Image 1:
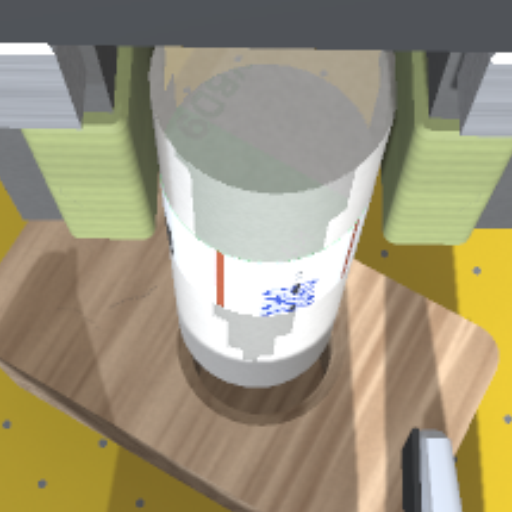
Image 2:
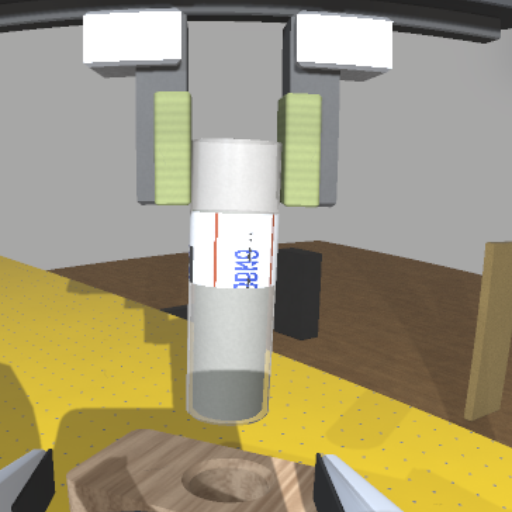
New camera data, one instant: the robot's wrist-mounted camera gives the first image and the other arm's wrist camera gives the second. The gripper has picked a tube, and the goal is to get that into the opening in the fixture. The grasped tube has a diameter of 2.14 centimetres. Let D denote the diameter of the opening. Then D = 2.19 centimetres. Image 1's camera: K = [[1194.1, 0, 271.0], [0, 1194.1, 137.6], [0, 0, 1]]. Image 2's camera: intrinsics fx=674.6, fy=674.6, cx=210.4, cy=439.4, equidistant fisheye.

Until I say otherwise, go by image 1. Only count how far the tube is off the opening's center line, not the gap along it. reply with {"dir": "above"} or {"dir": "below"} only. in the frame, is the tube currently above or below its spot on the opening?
{"dir": "below"}

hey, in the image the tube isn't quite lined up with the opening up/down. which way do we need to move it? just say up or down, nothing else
up

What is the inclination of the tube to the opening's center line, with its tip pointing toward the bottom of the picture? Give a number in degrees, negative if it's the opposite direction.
2

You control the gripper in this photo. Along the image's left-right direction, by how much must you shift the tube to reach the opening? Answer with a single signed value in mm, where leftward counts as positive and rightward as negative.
-0.7 mm

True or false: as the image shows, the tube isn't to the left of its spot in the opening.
False
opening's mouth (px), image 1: (261, 340)
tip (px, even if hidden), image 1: (256, 311)
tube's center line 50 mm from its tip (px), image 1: (267, 166)
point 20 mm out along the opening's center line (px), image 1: (261, 307)
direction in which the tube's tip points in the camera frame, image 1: [-0.03, 0.42, 0.91]
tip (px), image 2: (227, 412)
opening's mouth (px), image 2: (228, 479)
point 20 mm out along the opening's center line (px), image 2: (229, 411)
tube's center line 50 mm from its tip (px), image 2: (234, 218)
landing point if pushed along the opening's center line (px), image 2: (226, 480)
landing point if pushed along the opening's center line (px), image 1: (256, 344)

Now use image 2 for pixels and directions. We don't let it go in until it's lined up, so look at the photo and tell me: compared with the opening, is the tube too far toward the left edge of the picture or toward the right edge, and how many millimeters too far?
Toward the left edge, 0.7 mm

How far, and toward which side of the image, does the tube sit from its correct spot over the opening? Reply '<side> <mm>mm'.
left 0.7mm
